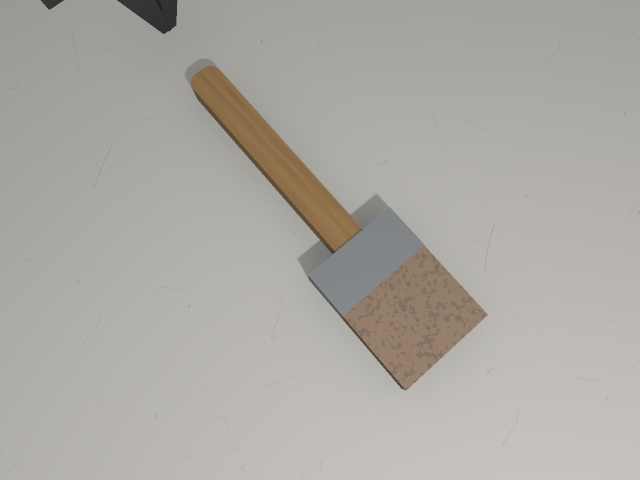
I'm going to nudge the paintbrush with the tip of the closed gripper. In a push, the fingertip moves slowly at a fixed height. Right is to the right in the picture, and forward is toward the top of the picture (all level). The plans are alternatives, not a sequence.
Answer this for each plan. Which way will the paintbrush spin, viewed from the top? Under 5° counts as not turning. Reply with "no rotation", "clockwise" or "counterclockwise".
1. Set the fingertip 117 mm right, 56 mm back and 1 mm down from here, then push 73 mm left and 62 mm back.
counterclockwise
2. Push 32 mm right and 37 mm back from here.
no rotation
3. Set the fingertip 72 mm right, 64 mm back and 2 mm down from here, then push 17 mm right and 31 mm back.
no rotation
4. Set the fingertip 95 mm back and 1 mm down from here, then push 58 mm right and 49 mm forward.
clockwise
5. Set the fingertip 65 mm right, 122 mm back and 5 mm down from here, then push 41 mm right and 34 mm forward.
clockwise
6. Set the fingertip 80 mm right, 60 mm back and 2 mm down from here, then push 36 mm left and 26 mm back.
counterclockwise
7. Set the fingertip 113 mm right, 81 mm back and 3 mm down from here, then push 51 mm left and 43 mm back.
counterclockwise
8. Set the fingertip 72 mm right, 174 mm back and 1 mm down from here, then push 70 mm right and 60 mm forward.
counterclockwise
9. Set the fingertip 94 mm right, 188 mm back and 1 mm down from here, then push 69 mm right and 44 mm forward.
counterclockwise
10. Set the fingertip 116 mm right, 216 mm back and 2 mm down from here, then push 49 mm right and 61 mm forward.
counterclockwise
